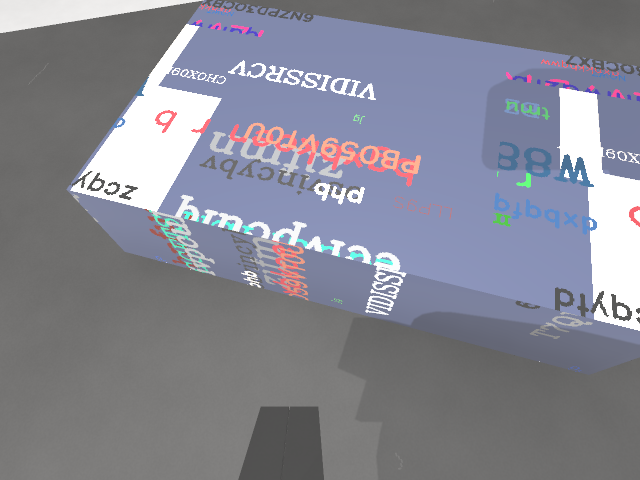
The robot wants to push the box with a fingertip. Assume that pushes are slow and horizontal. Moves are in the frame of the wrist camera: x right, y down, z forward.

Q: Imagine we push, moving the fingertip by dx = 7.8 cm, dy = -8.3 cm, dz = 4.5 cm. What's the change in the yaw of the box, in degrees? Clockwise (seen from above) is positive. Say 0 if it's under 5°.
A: -29

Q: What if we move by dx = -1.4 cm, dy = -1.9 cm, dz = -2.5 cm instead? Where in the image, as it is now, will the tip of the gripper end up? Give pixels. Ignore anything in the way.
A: (220, 397)

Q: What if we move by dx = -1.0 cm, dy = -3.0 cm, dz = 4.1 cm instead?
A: (271, 302)
